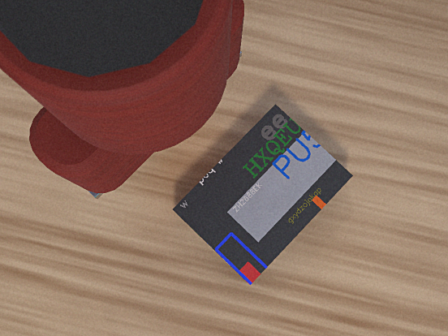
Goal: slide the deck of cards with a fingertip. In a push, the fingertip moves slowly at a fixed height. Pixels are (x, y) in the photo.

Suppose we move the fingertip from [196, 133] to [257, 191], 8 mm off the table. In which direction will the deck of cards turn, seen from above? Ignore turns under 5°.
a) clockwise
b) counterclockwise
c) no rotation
c
